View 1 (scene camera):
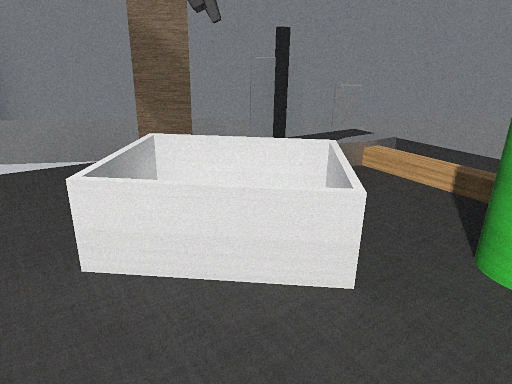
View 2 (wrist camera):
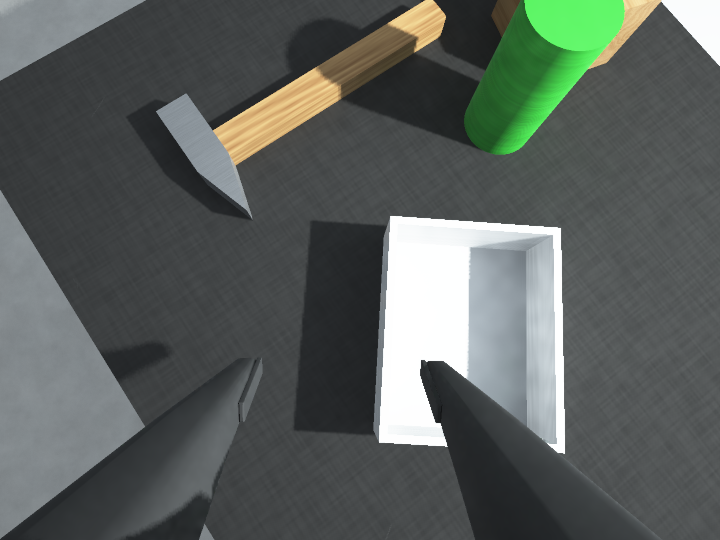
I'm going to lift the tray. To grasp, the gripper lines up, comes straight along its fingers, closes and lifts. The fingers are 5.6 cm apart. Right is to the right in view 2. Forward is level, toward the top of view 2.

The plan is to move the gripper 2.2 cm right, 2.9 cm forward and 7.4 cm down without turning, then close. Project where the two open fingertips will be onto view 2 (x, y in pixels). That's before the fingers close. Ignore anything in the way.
[331, 307] and [438, 308]

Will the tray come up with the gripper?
Yes
